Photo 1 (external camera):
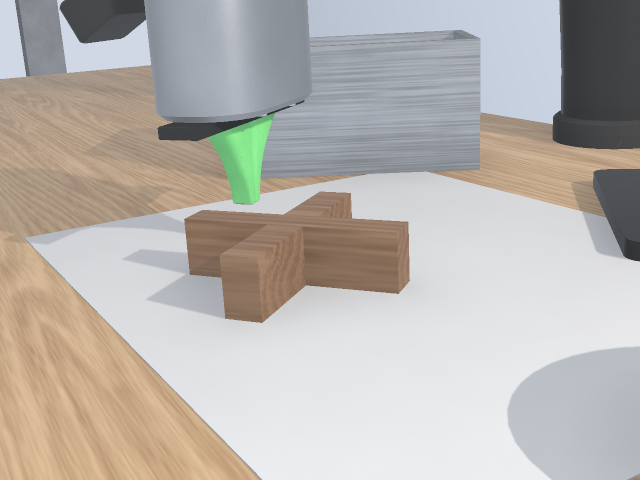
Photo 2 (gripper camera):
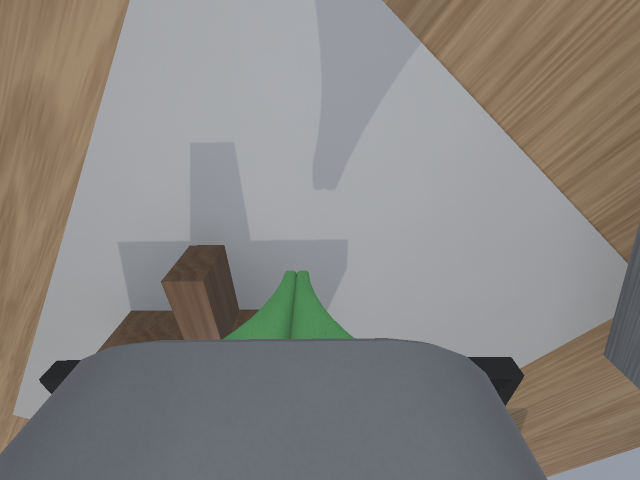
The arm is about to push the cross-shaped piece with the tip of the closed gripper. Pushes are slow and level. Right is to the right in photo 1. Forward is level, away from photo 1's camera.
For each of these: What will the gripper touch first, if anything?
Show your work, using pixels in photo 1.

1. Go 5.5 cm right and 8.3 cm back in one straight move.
Path of the gripper's tip: (246, 202) to (359, 244)
Height above the table: 2.2 cm to 2.2 cm
After 4.0 cm, a finger hits the cross-shaped piece at (300, 204).
Answer: The cross-shaped piece
